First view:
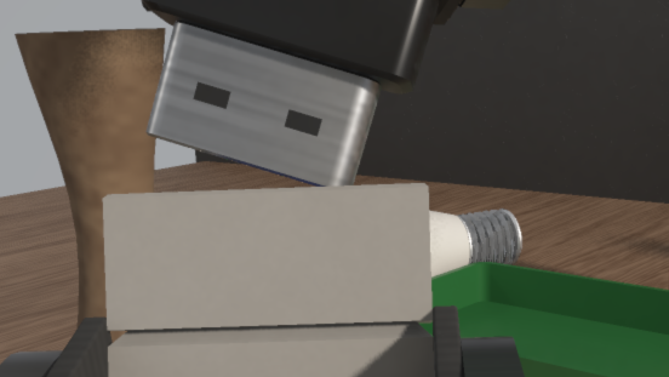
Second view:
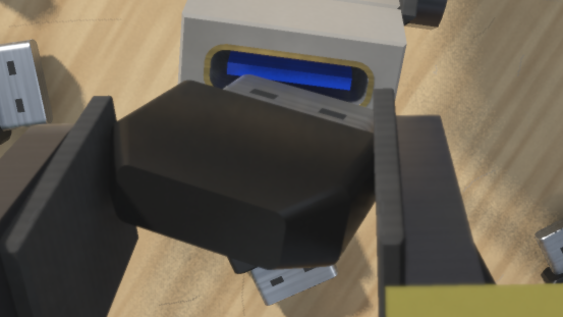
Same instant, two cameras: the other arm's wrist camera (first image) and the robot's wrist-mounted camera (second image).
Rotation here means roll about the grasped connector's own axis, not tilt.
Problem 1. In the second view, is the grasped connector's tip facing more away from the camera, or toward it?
Away
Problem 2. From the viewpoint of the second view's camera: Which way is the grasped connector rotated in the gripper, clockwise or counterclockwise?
Clockwise
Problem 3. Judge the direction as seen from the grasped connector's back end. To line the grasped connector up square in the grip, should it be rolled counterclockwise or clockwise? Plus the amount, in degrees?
Counterclockwise, 13°
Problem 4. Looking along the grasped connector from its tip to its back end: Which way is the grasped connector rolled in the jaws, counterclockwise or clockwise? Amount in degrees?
Counterclockwise, 13°
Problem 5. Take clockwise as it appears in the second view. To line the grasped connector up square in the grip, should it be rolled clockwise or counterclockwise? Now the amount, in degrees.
Counterclockwise, 13°
